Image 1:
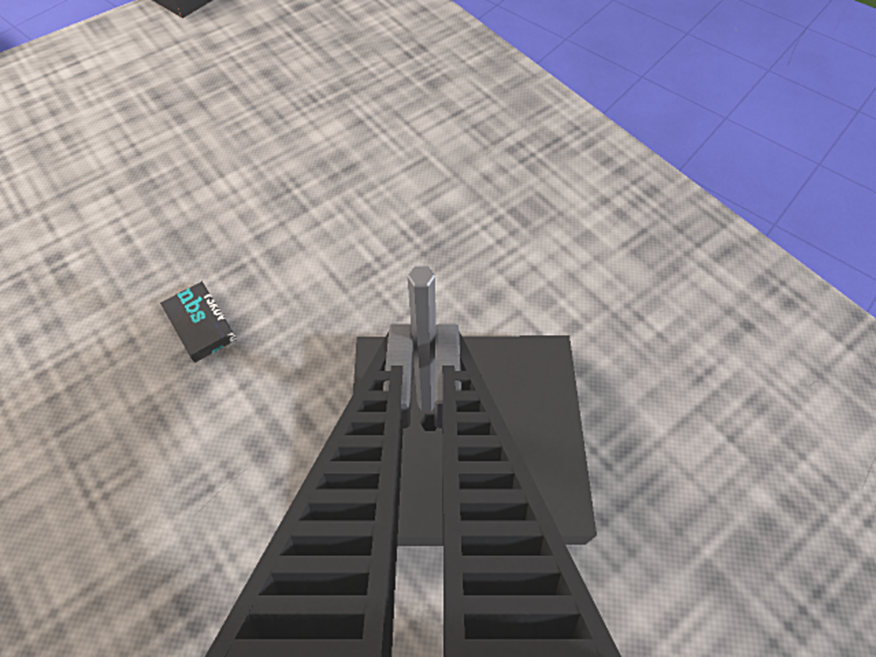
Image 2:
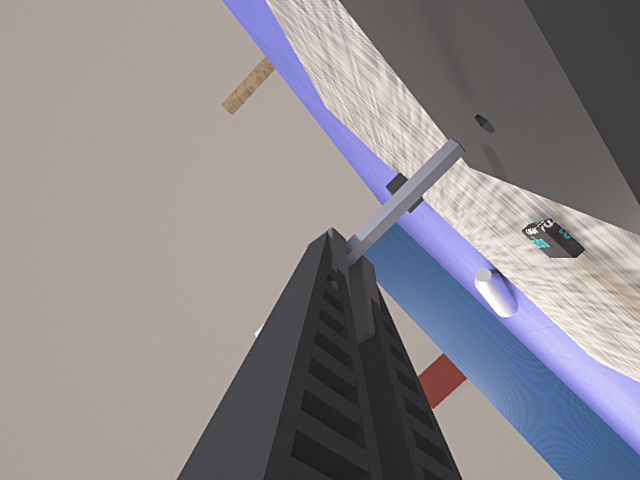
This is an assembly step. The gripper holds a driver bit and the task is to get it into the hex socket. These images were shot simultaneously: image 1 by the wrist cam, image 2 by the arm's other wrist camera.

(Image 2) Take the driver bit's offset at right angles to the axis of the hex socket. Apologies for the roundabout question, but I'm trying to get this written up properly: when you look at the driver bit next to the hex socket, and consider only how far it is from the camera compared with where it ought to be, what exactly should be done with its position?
Move it closer to the camera

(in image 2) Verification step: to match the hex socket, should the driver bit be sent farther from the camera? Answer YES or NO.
NO

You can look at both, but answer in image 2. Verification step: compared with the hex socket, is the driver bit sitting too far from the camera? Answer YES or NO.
YES
